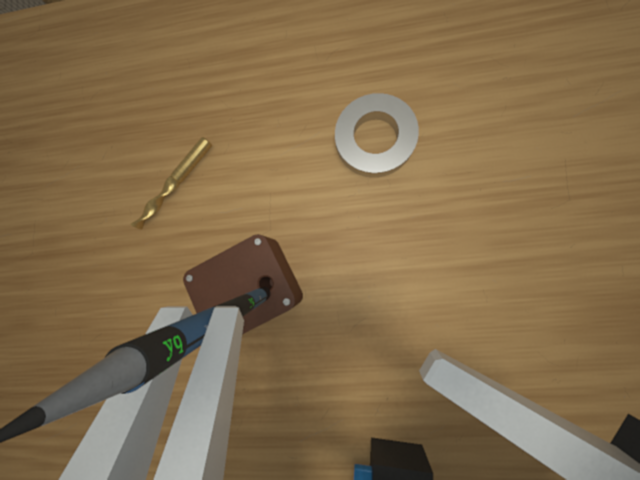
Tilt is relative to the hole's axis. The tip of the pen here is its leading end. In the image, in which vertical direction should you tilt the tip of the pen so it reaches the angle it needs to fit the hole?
Down
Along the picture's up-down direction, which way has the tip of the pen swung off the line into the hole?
Upward
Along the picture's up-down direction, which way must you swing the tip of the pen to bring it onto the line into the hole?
Downward
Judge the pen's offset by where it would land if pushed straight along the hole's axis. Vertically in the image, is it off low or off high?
Low
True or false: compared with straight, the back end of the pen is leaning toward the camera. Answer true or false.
true
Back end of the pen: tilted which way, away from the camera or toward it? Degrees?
Toward the camera, 7°
